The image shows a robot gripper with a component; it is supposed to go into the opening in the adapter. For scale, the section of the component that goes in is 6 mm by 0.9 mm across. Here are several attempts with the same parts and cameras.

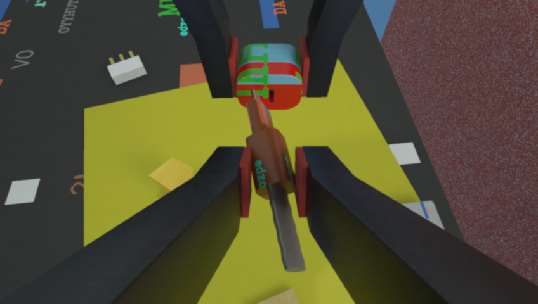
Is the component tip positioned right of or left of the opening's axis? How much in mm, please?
Left, 6 mm
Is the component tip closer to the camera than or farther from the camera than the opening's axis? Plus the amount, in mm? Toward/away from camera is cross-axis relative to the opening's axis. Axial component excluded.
Closer, 5 mm
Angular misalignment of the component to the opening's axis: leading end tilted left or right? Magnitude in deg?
Left, 11°
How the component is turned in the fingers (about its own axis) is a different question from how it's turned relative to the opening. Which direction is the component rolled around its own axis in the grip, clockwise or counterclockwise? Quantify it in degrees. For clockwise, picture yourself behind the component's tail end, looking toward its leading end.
Counterclockwise, 23°
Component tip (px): (254, 92)
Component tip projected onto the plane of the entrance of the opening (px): (254, 87)

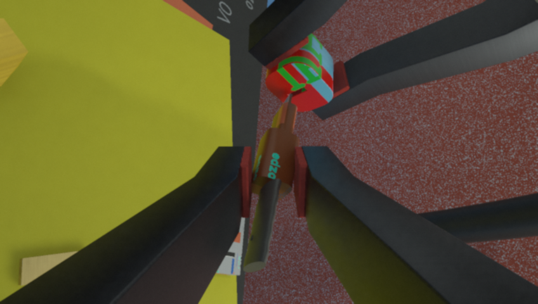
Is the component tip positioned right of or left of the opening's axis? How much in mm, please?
Left, 3 mm
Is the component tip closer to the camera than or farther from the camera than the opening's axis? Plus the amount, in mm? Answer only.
Farther, 3 mm
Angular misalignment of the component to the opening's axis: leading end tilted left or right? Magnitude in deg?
Right, 4°
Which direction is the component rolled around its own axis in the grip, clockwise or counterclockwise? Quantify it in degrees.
Clockwise, 22°
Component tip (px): (287, 98)
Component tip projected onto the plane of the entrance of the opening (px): (288, 96)

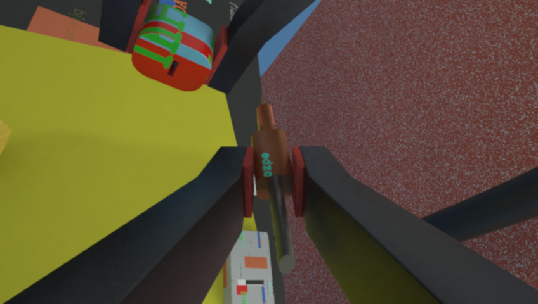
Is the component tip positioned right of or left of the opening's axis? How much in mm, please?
Right, 32 mm
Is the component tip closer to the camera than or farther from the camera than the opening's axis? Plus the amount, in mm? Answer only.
Farther, 9 mm
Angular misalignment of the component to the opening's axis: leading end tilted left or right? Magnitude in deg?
Left, 5°
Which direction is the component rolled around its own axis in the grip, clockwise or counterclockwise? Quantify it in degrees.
0°
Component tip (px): (262, 103)
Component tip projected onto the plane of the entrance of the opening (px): (262, 102)
